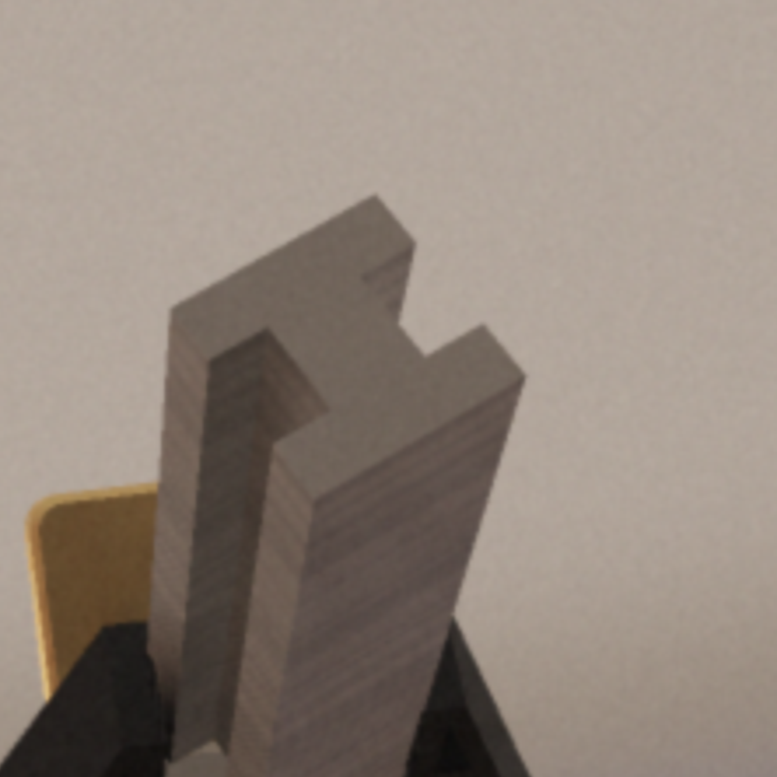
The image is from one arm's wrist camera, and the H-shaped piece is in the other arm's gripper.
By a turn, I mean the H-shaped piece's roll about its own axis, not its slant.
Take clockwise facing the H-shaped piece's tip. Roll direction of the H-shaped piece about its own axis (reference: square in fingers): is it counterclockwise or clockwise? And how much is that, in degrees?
25° counterclockwise
